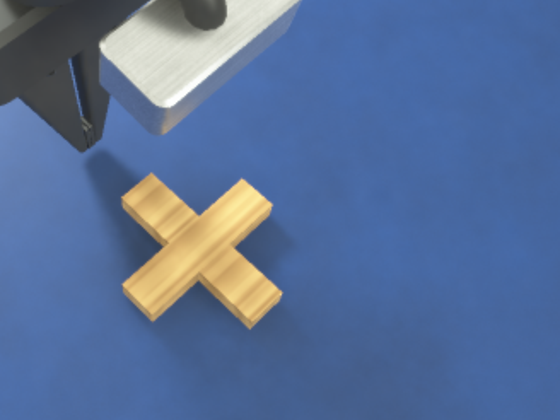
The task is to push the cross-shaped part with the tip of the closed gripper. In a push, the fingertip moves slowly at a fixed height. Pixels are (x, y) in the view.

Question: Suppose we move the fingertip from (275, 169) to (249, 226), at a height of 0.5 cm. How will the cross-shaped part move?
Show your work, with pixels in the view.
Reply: In the view, it goes mostly down.
The center of mass is at (198, 248).
The push's line passes right of the center of mass.
Pushing down, right of the center of mass, turns it clockwise.
Answer: It slides, and turns clockwise by about 10° (seen from above).
